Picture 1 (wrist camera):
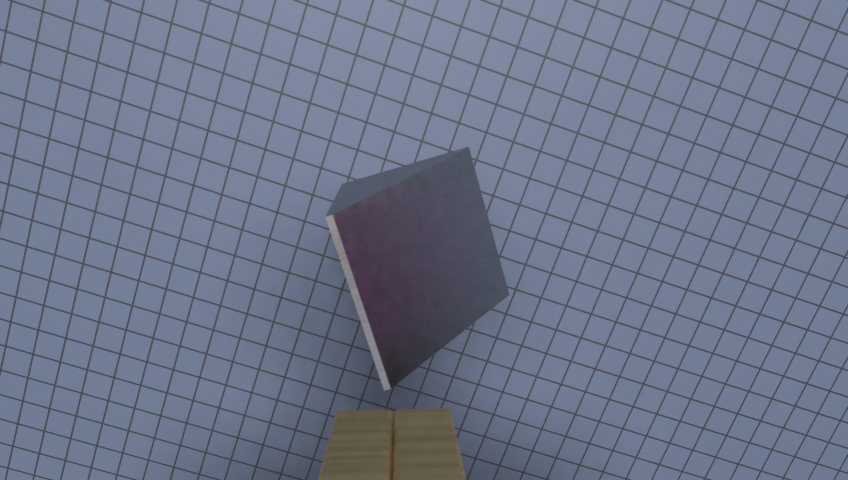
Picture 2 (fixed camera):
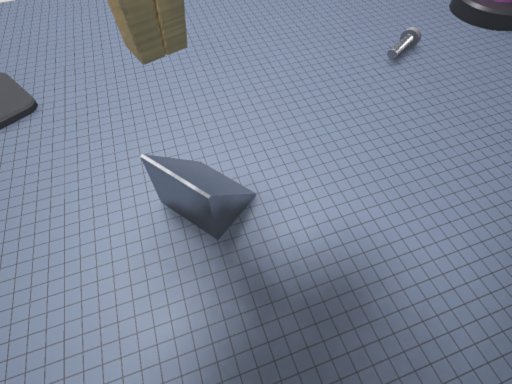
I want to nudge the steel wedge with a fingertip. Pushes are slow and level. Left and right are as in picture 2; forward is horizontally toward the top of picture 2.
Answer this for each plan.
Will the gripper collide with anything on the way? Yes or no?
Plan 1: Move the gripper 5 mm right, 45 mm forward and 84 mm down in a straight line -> No
